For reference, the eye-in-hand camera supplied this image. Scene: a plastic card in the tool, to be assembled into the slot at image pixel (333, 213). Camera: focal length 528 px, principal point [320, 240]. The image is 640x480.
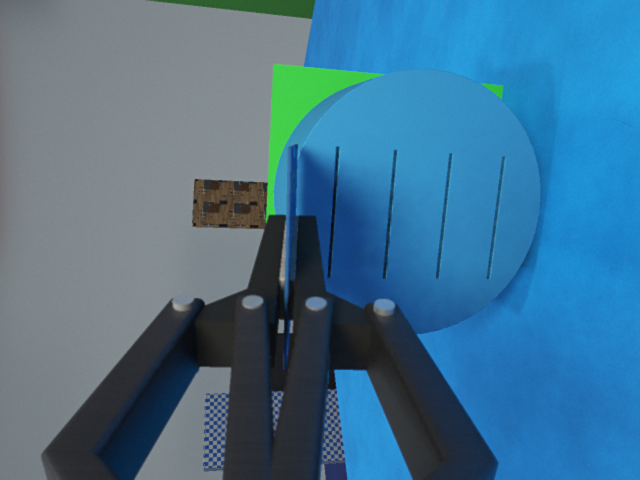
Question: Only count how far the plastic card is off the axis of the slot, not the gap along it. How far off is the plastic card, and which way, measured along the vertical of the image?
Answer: 1.5 mm toward the top
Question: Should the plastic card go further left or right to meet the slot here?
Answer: right
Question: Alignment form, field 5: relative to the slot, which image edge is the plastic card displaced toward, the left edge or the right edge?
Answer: Left edge
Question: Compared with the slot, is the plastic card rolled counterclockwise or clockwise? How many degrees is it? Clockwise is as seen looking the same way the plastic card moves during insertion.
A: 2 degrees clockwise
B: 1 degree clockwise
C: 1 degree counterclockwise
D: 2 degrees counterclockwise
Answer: D
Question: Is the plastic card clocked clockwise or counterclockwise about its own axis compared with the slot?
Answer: Counterclockwise
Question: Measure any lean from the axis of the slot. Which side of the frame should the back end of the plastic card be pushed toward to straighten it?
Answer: Right
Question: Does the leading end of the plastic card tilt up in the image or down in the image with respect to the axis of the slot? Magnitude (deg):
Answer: 1 degree down
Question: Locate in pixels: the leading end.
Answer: [294, 213]
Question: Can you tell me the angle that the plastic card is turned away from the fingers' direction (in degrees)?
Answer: 16
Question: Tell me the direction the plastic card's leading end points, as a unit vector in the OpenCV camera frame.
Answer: [-0.02, -0.19, 0.98]
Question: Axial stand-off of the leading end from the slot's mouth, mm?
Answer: 4.5 mm
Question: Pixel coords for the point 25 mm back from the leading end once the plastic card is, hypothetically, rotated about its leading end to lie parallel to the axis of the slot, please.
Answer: [305, 223]
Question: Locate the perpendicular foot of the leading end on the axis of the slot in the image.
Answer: [335, 215]
